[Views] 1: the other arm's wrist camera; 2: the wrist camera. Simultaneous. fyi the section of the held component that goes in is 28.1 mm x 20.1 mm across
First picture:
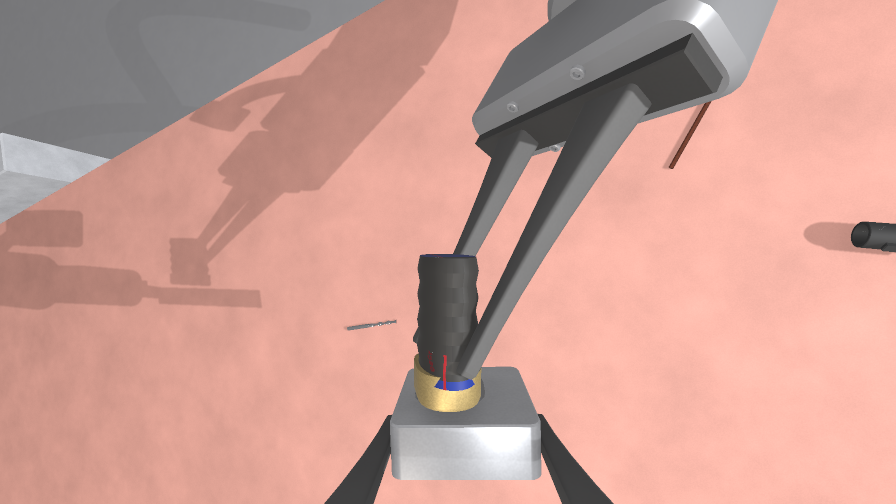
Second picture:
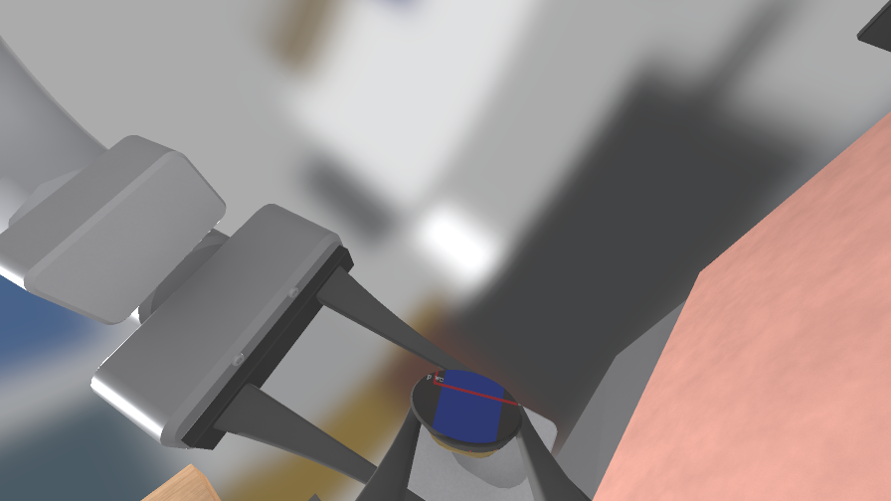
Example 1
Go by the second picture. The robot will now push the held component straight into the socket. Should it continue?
Not yet. Tilt the held component's rear end 2° toward the top of the picture, pivoting on its tip. Twist it 14° clockwise, as seen from its rear end. Move the held component 0.0089 m right and 0.0060 m toward the bottom of the picture. Then push it straight in.
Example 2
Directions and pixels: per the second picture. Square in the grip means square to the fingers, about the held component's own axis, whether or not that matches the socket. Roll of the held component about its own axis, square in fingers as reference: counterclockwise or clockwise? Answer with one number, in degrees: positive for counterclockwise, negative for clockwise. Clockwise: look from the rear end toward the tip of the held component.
-15
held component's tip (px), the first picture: [446, 392]
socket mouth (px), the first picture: [450, 387]
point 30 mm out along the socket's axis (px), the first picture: [447, 303]
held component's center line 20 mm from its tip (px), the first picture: [446, 332]
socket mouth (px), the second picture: [491, 443]
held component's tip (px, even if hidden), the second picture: [466, 424]
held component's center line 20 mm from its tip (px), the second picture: [465, 417]
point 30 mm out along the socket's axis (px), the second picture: [496, 430]
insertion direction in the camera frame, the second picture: [0.07, 0.56, 0.83]
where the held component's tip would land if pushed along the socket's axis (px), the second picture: [466, 425]
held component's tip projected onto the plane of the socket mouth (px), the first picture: [446, 401]
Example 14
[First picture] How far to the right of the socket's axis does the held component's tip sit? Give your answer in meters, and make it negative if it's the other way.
-0.0015
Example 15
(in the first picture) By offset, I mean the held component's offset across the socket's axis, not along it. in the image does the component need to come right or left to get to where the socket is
right
